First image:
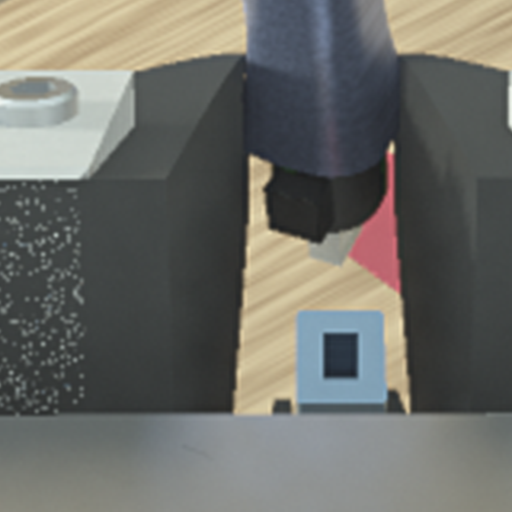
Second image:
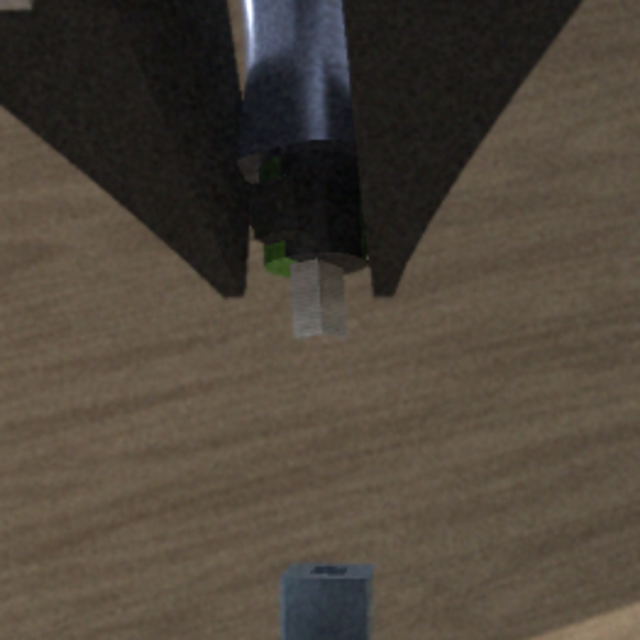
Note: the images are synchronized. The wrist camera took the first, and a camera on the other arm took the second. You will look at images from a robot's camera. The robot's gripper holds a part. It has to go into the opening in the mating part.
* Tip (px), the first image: (336, 243)
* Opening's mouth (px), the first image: (340, 355)
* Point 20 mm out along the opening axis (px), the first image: (342, 259)
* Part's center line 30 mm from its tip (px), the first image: (317, 35)
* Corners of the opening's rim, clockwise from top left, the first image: (323, 332), (357, 332), (358, 379), (323, 379)
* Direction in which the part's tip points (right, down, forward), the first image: [0.07, 0.81, 0.59]
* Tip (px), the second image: (320, 339)
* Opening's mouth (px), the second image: (329, 570)
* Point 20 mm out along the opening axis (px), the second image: (329, 415)
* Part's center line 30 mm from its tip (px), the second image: (306, 79)
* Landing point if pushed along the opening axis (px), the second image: (320, 575)
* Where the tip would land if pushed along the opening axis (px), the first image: (335, 387)
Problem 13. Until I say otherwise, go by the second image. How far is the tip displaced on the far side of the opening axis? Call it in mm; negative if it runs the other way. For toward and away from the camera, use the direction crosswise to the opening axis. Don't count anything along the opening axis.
-4.5
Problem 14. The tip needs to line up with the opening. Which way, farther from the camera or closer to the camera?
Farther
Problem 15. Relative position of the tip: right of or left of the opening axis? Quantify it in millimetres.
Left, 1.2 mm
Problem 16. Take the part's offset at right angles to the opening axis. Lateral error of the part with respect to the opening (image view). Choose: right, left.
Left
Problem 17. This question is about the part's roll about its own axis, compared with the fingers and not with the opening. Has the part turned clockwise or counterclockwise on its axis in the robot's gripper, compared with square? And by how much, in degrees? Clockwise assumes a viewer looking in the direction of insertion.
Clockwise, 24 degrees
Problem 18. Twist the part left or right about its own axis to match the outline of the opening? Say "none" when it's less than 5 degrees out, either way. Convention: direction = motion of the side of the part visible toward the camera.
Right
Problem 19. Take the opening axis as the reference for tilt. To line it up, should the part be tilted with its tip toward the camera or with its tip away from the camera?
Tilt it 5° with its tip away from the camera.
